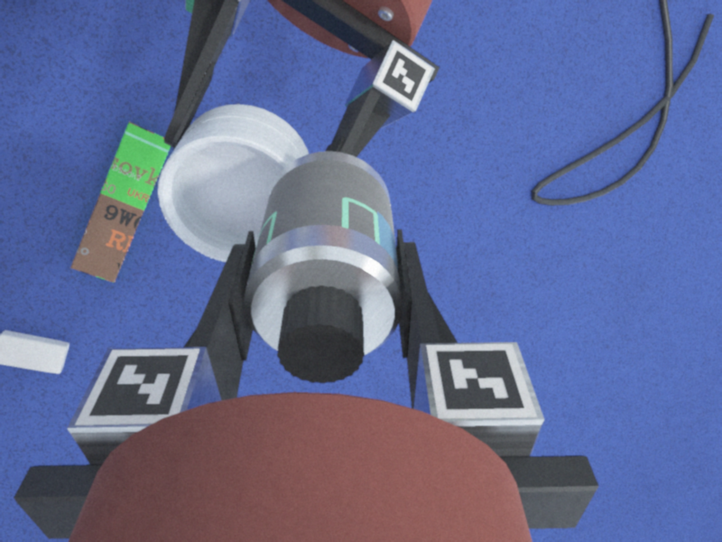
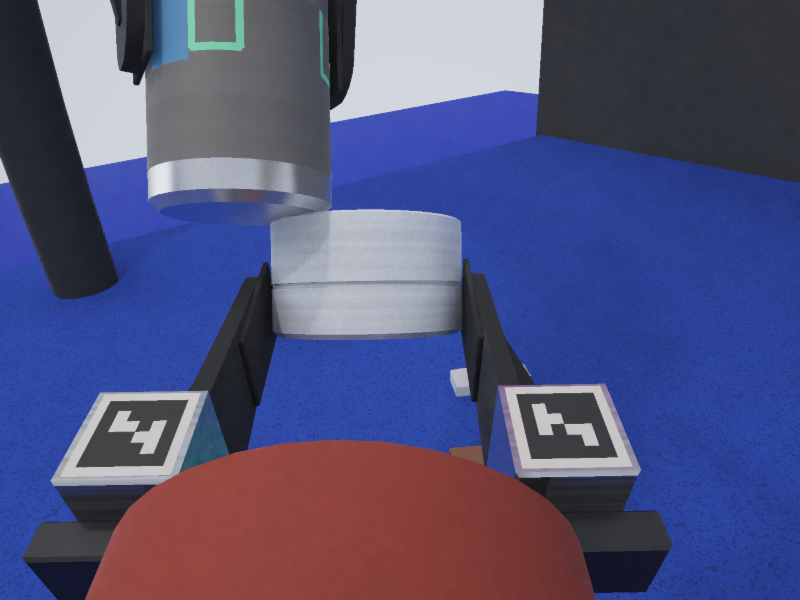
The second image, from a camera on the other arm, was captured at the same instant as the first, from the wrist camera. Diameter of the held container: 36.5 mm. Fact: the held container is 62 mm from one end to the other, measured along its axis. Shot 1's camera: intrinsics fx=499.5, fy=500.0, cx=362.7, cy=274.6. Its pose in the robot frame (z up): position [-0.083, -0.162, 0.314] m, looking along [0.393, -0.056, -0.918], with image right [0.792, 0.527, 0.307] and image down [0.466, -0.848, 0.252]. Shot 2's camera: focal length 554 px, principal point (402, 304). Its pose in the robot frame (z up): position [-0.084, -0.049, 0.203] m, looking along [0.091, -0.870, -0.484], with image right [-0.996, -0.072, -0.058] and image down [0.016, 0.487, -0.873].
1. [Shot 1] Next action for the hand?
Move the held container 28.3 mm left and 8.5 mm away from the camera. Then push it straight in.

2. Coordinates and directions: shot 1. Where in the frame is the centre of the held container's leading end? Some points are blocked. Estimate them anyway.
(330, 204)

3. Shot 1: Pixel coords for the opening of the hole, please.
(233, 206)

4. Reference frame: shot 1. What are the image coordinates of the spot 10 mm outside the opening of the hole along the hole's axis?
(227, 224)

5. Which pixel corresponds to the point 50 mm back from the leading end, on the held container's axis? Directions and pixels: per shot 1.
(323, 317)

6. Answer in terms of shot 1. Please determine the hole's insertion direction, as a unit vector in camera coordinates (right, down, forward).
[-0.02, -0.62, 0.78]

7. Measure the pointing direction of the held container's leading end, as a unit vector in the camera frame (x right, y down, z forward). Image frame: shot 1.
[-0.02, -0.62, 0.78]

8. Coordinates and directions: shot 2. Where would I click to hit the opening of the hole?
(366, 224)

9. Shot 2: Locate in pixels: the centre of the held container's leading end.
(244, 215)

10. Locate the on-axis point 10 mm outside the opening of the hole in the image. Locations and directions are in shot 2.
(366, 182)

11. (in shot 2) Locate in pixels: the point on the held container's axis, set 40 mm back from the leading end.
(240, 23)

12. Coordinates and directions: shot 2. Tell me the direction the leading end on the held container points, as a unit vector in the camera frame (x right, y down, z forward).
[0.02, 1.00, 0.01]

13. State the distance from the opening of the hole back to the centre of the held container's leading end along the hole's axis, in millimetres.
0.2 mm

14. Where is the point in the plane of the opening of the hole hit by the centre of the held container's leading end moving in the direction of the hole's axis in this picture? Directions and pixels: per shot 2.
(244, 216)

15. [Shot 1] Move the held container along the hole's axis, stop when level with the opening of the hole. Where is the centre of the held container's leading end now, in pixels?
(330, 204)
